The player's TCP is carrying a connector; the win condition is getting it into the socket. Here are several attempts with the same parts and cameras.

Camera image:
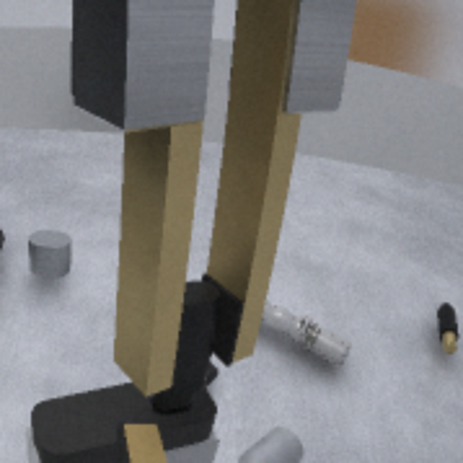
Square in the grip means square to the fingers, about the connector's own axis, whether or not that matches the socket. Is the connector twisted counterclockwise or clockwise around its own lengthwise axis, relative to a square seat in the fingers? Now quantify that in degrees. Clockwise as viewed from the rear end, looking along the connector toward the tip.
11° clockwise

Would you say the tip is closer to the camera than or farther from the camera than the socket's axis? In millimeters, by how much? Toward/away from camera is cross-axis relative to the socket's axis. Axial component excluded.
0.0 mm

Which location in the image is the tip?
[172, 400]

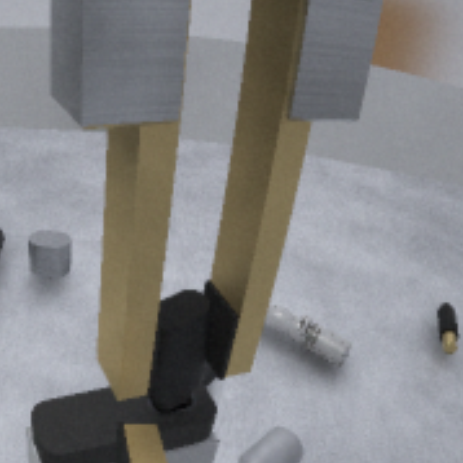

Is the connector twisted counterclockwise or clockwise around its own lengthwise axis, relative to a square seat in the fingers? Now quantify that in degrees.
13° counterclockwise

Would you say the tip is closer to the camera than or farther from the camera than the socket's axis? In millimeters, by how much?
1.8 mm closer

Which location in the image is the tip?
[172, 396]
